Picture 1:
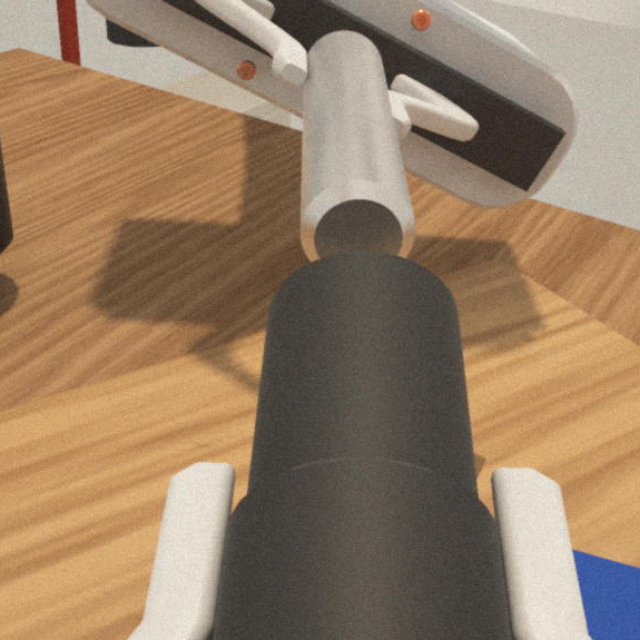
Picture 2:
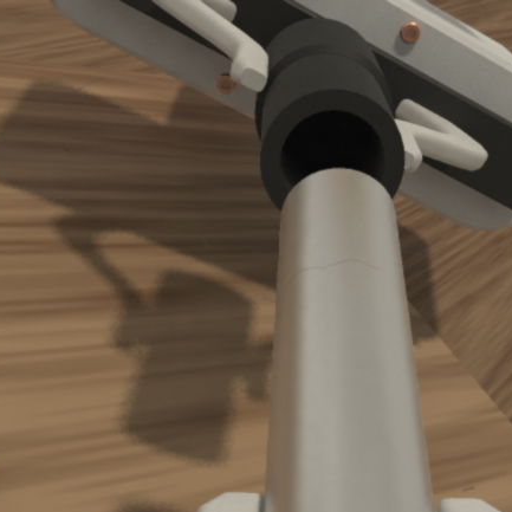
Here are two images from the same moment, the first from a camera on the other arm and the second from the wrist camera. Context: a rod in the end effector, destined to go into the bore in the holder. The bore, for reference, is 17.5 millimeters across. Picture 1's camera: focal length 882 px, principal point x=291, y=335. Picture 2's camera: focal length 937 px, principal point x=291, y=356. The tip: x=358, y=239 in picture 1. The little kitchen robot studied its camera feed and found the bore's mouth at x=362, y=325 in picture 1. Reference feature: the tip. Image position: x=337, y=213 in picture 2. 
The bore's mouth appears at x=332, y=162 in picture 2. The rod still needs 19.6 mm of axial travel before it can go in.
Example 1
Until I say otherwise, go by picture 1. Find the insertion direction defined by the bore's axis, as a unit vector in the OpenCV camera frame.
[-0.06, 0.70, -0.71]
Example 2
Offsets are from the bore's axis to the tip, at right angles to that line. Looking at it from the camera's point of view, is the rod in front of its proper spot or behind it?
behind
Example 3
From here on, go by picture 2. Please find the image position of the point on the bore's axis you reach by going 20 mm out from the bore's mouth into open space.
x=339, y=202
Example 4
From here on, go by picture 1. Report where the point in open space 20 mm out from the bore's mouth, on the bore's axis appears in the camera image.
x=363, y=228
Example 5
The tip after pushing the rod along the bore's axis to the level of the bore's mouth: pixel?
x=357, y=334
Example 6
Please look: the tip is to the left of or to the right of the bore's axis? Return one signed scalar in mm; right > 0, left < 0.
-0.7
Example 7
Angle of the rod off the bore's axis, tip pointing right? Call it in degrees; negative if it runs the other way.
3
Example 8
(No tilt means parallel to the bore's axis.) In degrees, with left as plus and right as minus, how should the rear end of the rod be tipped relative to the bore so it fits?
-3°
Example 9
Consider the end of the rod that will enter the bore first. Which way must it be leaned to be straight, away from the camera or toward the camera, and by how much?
Away from the camera, 10°
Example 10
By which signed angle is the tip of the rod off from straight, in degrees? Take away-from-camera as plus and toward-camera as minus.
-10°
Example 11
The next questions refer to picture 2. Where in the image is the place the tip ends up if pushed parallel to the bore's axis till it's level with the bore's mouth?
x=331, y=173
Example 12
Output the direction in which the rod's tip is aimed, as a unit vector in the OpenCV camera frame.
[0.02, -0.62, 0.79]
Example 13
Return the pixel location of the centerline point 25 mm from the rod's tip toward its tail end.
x=341, y=311
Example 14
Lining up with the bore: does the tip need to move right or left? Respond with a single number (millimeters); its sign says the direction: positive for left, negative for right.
-0.5
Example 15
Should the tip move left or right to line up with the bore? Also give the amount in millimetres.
0.5 mm right
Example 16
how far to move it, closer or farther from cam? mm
closer, 1.7 mm
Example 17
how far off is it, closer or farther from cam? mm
farther, 1.7 mm
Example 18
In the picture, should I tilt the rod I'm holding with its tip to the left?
Yes
